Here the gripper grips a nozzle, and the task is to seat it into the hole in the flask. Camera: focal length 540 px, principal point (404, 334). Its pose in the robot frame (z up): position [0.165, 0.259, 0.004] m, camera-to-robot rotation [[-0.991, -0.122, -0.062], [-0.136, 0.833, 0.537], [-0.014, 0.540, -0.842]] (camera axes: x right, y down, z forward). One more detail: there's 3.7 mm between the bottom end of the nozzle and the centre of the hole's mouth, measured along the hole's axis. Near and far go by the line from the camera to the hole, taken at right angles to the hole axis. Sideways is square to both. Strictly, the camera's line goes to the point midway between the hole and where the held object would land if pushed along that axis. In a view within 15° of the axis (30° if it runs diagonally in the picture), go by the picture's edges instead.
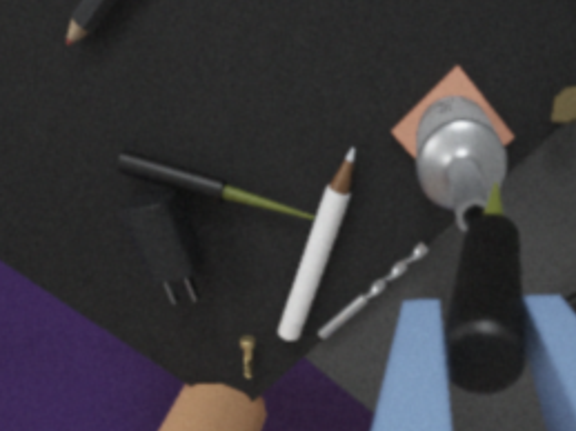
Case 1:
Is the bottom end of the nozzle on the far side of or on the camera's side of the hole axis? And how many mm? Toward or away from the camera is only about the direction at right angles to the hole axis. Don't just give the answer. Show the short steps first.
Tip at (495, 184), hole at (475, 216)
Gap along the axis ≈ 3.7 mm
Pushed straight in, it lands at (494, 181)
Its miss has a component of 26.7 px towards the camera
Scale that way ≈ 2.92 px/mm
Offset = 26.7 / 2.92 = 9.1 mm
Final answer: Camera's side, 9.1 mm
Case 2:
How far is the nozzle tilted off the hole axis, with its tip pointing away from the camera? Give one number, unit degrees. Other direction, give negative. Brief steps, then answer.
Tip at (495, 184)
50 mm back along its center line: (491, 238)
If it were straight, that would be at (522, 249)
The difference has a component of 19.8 px towards the camera
At about 3.85 px/mm, that's 19.8 / 3.85 = 5.1 mm
Its tail end leans asin(5.1 / 50) = 6° that way, so its tip points away from the camera
Final answer: 6
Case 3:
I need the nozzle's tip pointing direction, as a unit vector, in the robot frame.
[-0.16, 0.03, -0.99]
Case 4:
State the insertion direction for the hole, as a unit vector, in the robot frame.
[0.00, 0.00, -1.00]
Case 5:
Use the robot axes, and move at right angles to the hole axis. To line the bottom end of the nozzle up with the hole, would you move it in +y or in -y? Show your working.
Move right ≈ -9.4 mm, along [-0.87, -0.50, 0.00]
Move away from the camera ≈ 9.1 mm, along [-0.50, 0.87, 0.00]
y: -9.4 × -0.5 + 9.1 × 0.87 = 12.6 mm
Final answer: +y
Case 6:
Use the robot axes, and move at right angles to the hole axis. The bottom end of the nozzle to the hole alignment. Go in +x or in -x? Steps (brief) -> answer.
Move right ≈ -9.4 mm, along [-0.87, -0.50, 0.00]
Move away from the camera ≈ 9.1 mm, along [-0.50, 0.87, 0.00]
x: -9.4 × -0.87 + 9.1 × -0.5 = 3.6 mm
Final answer: +x
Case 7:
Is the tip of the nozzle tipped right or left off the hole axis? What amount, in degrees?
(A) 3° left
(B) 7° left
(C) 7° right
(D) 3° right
C
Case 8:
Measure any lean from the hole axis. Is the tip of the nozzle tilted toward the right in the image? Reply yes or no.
yes
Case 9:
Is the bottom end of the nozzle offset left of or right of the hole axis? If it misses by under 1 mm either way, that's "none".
Right
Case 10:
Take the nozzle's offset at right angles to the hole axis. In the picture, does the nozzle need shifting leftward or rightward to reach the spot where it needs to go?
It needs shifting leftward.
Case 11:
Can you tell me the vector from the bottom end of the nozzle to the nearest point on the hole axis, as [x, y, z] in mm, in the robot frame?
[3.6, 12.6, 0.0]
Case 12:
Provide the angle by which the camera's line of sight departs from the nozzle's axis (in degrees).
14°
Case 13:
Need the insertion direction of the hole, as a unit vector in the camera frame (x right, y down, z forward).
[0.01, -0.54, 0.84]
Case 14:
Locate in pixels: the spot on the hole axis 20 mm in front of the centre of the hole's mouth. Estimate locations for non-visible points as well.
(481, 240)
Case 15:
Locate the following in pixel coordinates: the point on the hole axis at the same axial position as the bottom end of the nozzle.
(476, 220)
